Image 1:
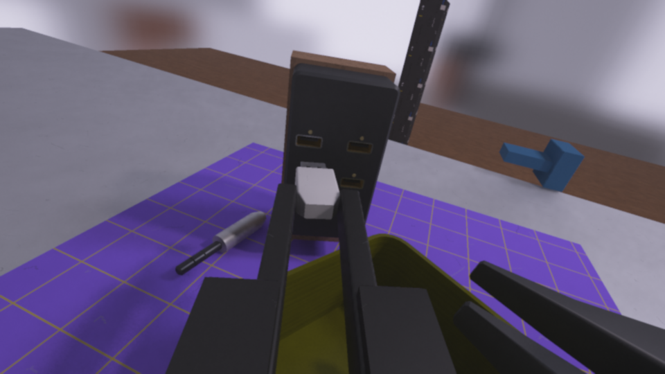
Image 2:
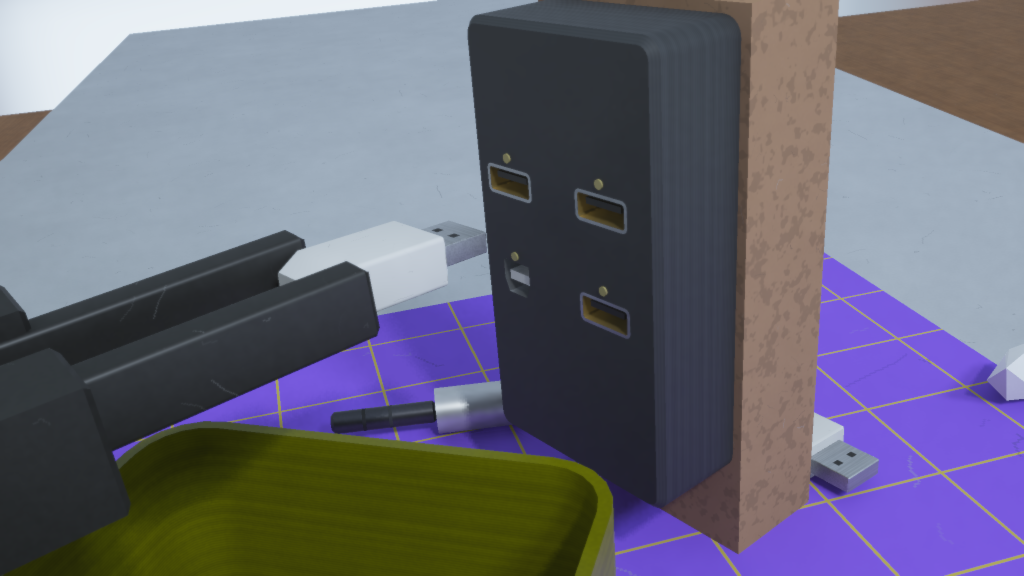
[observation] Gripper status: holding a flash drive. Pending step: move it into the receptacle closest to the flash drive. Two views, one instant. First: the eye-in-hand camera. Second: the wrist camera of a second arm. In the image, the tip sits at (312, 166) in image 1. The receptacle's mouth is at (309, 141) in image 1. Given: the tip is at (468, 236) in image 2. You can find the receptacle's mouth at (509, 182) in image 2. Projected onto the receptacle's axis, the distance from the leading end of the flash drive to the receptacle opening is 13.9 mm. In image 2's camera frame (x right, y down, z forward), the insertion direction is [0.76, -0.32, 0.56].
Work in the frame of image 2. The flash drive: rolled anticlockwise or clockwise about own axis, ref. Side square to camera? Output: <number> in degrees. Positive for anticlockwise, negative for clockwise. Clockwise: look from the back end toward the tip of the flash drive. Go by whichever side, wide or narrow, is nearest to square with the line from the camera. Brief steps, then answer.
Across its tip, its midline runs from (467, 225) to (469, 246)
Square to the camera, that would run from (464, 225) to (471, 246)
So it's rolled about 24° clockwise
So: -24
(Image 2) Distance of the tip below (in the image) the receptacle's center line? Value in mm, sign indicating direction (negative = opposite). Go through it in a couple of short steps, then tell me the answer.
Tip at (468, 236), receptacle at (509, 182)
Gap along the axis ≈ 13.9 mm
Pushed straight in, it lands at (519, 216)
Its miss has a component of 35.7 px toward the bottom of the picture
Scale that way ≈ 4.71 px/mm
Offset = 35.7 / 4.71 = 7.6 mm
So: 7.6
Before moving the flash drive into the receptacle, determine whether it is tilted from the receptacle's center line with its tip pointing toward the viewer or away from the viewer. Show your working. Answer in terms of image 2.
Tip at (468, 236)
20 mm back along its center line: (388, 263)
If it were straight, that would be at (386, 266)
The difference has a component of 2.6 px toward the viewer
At about 2.42 px/mm, that's 2.6 / 2.42 = 1.1 mm
Its back end leans asin(1.1 / 20) = 3° that way, so its tip points away from the viewer
So: away
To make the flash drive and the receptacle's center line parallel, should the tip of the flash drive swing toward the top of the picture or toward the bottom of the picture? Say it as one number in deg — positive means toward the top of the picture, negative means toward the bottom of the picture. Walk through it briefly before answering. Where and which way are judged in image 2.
Tip at (468, 236)
20 mm back along its center line: (388, 263)
If it were straight, that would be at (386, 266)
The difference has a component of 2.3 px toward the top of the picture
At about 5.18 px/mm, that's 2.3 / 5.18 = 0.4 mm
Its back end leans asin(0.4 / 20) = 1° that way, so its tip points toward the bottom of the picture
So: 1
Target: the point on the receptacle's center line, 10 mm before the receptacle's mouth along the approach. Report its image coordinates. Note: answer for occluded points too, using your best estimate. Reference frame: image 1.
(309, 149)
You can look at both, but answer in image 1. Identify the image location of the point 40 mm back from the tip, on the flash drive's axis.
(318, 210)
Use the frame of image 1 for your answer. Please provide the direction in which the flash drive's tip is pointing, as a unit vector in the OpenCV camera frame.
[-0.13, -0.49, 0.86]
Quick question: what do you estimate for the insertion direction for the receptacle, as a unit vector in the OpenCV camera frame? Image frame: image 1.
[-0.08, -0.52, 0.85]
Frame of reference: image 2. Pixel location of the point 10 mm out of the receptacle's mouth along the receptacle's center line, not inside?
(472, 195)
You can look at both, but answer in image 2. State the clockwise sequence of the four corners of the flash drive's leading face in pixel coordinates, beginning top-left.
(448, 219), (486, 231), (487, 252), (450, 240)
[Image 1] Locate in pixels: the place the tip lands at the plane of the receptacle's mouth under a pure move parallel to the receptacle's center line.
(312, 154)
